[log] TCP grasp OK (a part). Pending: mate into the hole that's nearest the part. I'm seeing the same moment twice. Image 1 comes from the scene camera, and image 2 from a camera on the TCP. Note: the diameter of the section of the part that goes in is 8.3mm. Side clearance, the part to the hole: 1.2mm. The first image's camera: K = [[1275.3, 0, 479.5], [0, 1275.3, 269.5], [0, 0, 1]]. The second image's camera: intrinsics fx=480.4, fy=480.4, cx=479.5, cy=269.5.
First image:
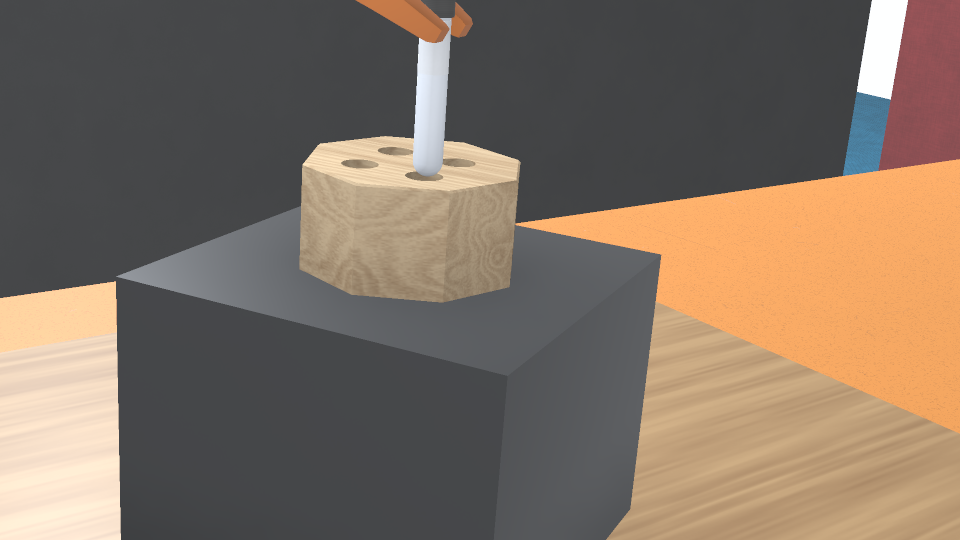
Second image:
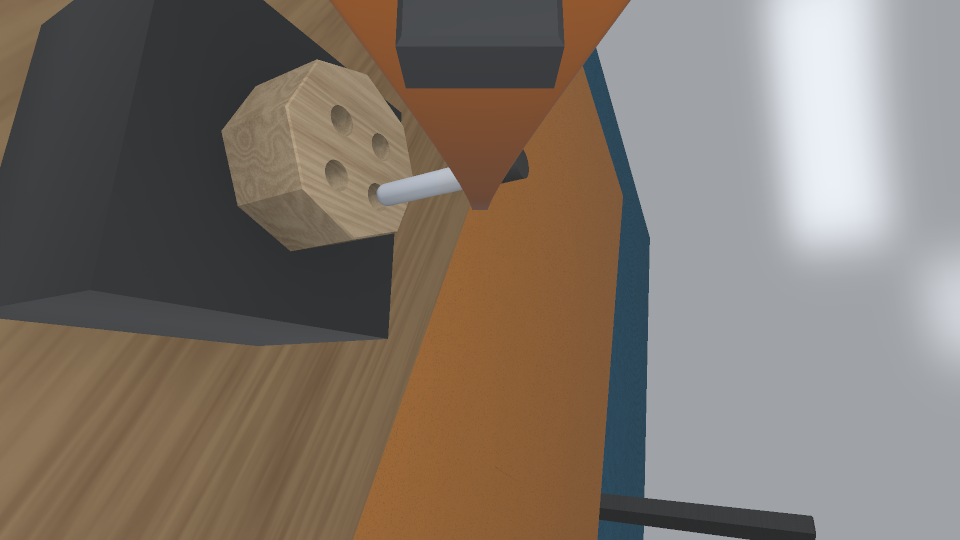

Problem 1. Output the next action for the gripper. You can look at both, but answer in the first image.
It's lined up and straight, so push it straight in.
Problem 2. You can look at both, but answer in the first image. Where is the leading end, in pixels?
(427, 175)
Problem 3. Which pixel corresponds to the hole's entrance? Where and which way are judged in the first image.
(424, 176)
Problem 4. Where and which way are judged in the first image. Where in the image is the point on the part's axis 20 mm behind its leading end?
(431, 104)
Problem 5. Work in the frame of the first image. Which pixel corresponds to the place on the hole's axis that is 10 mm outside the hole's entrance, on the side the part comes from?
(426, 140)
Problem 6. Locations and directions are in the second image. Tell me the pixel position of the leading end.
(379, 196)
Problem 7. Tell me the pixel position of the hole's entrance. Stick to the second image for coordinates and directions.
(377, 197)
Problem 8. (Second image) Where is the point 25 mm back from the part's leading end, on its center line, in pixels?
(435, 183)
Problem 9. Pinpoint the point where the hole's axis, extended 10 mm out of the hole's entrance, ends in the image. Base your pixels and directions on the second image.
(399, 192)
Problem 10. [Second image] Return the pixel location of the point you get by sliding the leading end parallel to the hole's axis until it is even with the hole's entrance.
(378, 196)
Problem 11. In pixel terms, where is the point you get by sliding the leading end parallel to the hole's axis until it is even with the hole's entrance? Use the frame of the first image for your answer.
(427, 176)
